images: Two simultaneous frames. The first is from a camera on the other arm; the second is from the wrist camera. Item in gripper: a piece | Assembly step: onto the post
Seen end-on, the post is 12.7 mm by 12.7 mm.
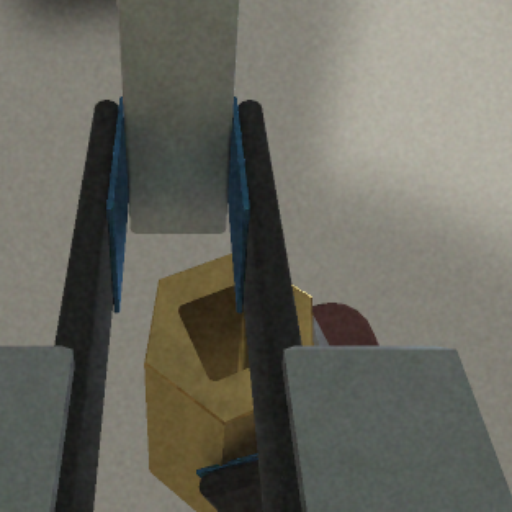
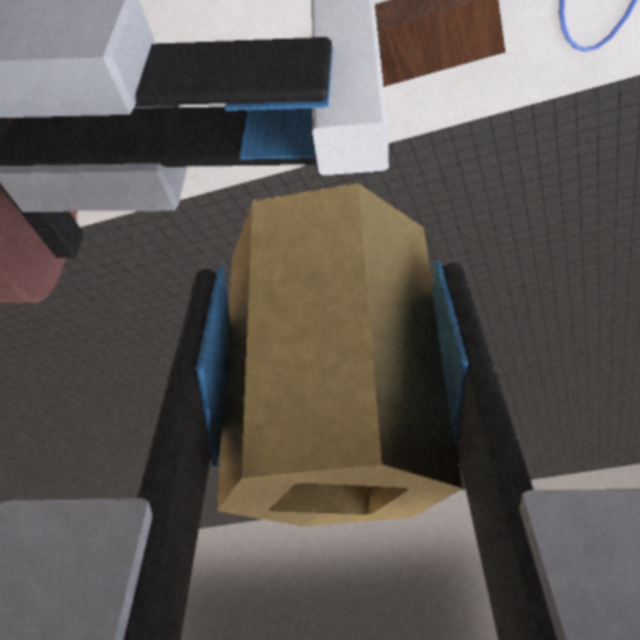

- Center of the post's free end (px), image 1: [178, 196]
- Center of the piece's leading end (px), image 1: [231, 328]
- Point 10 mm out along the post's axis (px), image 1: [178, 243]
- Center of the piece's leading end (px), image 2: [325, 240]
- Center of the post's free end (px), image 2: [351, 149]
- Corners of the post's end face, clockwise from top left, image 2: [312, 128], [386, 122], [388, 169], [319, 175]
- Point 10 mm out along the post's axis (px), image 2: [354, 194]
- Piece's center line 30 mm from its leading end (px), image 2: [334, 452]
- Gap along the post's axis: 2.4 cm
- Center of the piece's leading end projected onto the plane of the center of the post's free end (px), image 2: [322, 120]
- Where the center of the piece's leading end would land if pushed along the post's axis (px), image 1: [239, 222]
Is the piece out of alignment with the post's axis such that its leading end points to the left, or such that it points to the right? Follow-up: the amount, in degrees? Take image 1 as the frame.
Right, 0.1 degrees
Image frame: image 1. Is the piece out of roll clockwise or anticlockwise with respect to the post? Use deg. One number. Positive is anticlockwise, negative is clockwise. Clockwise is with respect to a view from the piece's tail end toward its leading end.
-22.6
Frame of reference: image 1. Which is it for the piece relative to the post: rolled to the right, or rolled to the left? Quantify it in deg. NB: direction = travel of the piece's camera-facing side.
Right, 22.6 degrees
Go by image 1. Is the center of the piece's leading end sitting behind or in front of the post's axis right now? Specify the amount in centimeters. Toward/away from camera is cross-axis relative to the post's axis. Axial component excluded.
In front, 0.4 cm
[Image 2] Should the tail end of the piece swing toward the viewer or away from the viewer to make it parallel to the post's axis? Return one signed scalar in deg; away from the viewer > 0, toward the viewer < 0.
0.0
